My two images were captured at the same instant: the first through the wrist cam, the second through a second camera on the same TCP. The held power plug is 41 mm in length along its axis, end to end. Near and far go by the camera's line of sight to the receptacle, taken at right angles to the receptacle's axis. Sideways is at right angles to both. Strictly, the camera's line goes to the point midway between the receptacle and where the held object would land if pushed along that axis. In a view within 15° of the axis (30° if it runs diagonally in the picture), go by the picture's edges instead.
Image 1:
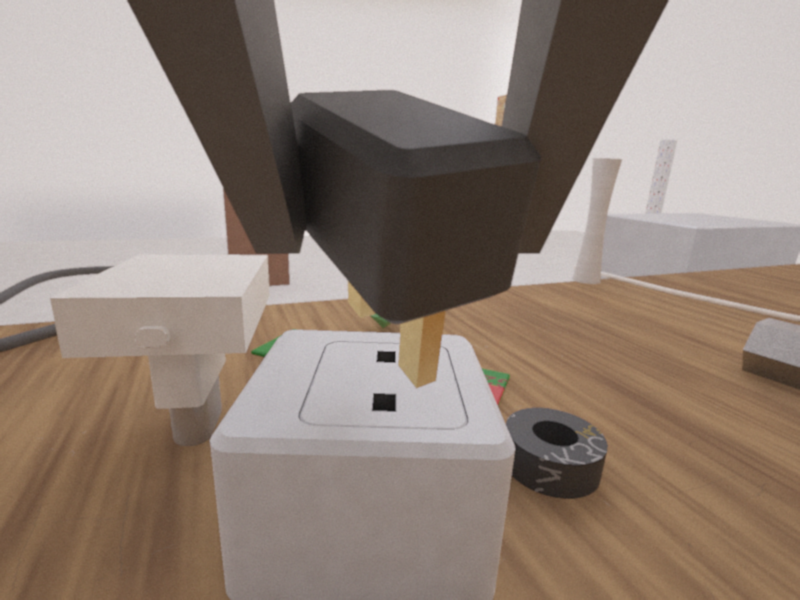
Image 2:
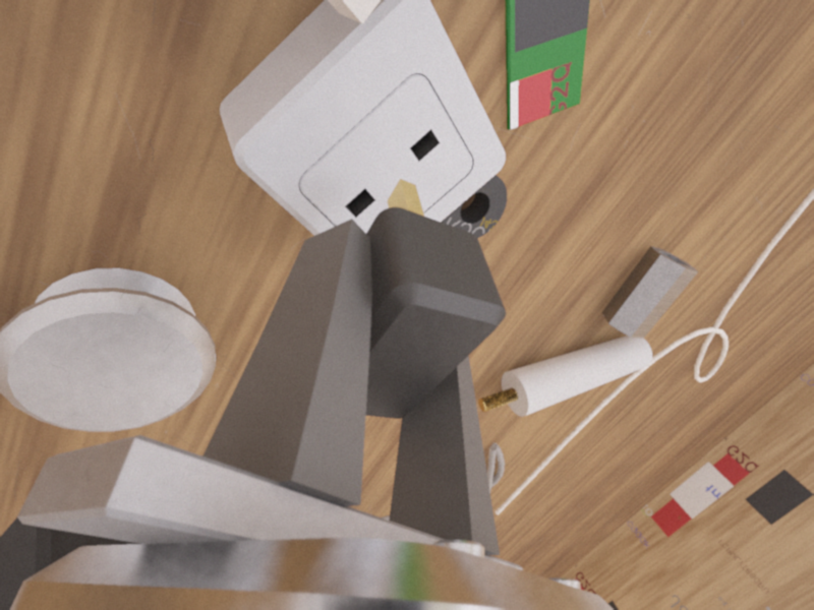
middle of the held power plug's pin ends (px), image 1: [387, 339]
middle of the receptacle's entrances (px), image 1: [385, 376]
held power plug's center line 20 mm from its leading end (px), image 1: [391, 245]
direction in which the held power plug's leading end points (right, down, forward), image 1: [-0.05, 0.82, 0.57]
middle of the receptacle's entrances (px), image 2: [392, 174]
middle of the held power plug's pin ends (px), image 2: [379, 227]
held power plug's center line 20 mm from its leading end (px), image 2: [389, 288]
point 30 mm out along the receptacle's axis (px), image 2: [444, 229]
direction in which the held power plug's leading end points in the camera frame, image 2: [-0.15, -0.76, 0.63]
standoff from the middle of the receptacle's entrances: 14 mm
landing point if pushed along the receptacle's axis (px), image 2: [361, 203]
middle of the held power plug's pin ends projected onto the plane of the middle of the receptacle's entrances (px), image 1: [385, 401]
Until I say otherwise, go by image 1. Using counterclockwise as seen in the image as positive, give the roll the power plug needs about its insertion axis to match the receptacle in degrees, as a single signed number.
-29
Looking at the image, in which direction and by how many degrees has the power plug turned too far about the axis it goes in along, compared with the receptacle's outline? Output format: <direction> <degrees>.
counterclockwise 29
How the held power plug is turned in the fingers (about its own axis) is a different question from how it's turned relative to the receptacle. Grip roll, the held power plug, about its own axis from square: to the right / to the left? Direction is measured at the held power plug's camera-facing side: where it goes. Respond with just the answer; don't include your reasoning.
right
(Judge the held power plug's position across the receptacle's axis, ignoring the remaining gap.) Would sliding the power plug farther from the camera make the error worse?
No
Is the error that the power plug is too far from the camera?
No
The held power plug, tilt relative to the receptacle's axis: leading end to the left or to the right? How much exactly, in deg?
0°
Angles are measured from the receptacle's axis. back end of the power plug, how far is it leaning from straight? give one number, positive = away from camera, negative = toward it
-17°
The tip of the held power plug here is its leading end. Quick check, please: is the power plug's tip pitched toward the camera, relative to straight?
No
